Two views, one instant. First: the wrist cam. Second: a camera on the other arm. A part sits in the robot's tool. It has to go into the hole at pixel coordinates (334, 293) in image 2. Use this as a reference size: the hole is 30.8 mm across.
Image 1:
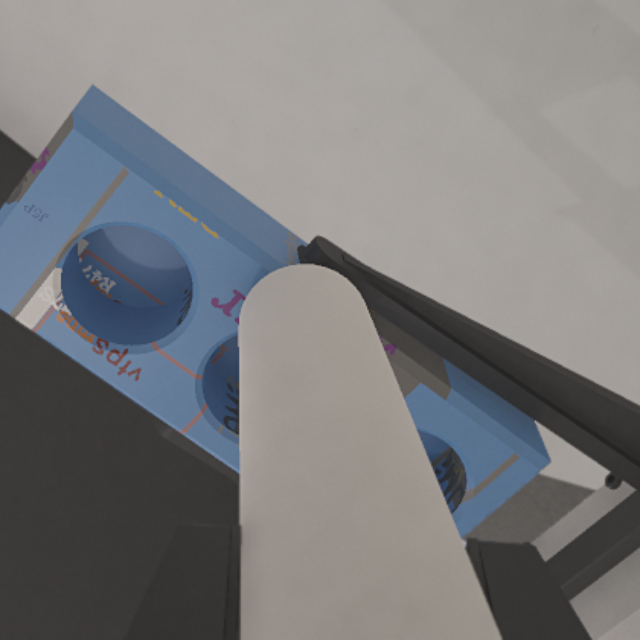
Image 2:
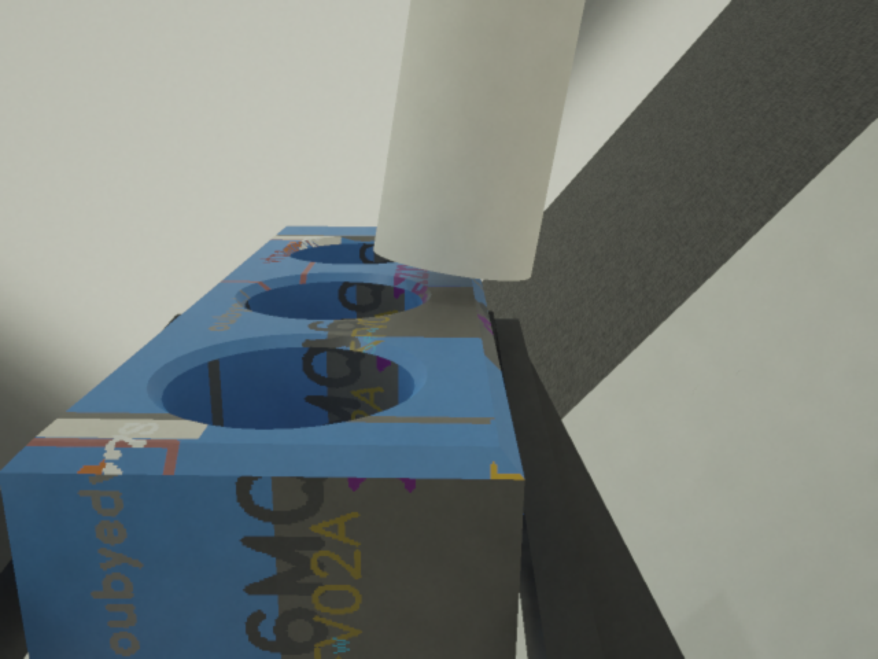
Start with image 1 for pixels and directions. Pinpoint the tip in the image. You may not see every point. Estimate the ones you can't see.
(303, 326)
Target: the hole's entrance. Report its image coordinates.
(266, 390)
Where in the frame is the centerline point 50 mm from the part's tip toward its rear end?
(324, 430)
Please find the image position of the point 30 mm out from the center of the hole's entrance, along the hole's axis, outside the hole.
(263, 471)
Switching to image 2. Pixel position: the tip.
(452, 261)
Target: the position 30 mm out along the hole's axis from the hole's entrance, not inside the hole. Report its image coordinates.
(329, 115)
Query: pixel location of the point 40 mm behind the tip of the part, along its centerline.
(492, 29)
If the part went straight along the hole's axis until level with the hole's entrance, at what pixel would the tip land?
(451, 286)
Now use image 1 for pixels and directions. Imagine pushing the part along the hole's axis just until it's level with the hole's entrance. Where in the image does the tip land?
(303, 316)
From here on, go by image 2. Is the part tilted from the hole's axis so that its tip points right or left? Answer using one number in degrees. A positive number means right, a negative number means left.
-9
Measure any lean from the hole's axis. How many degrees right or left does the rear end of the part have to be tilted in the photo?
9° left.
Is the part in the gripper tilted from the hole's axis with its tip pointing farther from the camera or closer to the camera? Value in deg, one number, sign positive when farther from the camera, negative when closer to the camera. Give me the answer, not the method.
-3
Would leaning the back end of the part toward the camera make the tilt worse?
No
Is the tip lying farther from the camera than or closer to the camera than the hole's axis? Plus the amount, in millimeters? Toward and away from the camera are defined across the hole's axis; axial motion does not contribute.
Farther, 5 mm
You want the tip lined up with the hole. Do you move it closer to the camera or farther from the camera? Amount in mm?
Closer, 5 mm
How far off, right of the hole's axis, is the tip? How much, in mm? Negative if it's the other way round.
21
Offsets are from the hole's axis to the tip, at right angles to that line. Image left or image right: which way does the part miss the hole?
Image right
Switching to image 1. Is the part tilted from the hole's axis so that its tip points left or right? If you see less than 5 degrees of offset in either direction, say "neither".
neither
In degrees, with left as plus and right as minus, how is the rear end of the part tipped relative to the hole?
-3°
